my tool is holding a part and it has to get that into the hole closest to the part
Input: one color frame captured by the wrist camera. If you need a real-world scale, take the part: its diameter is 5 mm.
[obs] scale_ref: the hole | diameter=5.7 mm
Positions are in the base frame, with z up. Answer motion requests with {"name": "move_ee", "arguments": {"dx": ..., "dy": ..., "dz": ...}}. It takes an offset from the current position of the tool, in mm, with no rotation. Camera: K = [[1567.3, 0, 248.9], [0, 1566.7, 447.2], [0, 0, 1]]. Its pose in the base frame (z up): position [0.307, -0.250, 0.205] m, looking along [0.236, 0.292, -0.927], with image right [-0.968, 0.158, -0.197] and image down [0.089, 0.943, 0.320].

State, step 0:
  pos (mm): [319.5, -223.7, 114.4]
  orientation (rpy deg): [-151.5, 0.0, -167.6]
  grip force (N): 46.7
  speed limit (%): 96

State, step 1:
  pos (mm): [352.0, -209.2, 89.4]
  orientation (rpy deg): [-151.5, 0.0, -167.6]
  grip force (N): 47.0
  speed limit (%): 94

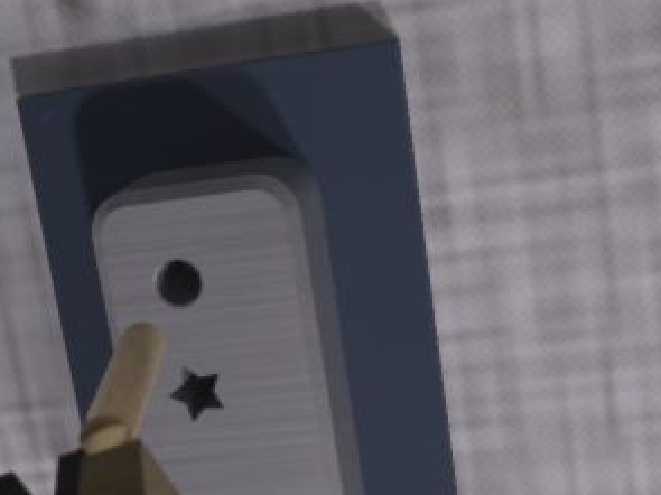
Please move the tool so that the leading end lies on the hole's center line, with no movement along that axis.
{"name": "move_ee", "arguments": {"dx": 1.5, "dy": -1.5, "dz": 0.0}}
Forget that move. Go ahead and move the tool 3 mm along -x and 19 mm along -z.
{"name": "move_ee", "arguments": {"dx": -3.0, "dy": 0.0, "dz": -19.0}}
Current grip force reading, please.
47.0 N
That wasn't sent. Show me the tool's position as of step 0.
[319.5, -223.7, 114.4]
